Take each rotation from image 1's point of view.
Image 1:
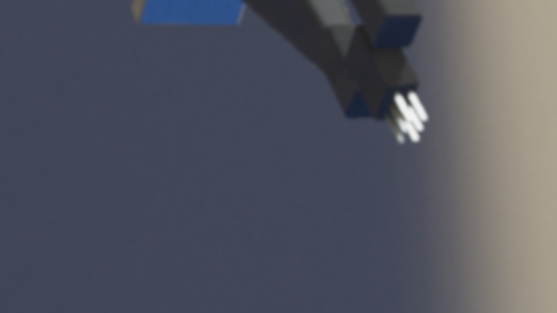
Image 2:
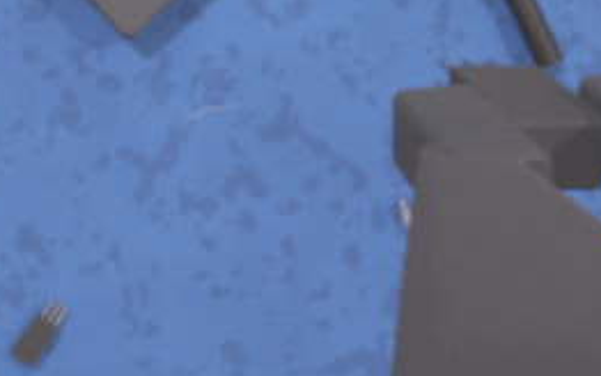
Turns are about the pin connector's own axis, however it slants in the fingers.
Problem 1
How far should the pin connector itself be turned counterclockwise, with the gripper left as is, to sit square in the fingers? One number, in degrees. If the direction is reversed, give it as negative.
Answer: -5
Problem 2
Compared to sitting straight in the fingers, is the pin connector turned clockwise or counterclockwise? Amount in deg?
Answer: counterclockwise, 5°
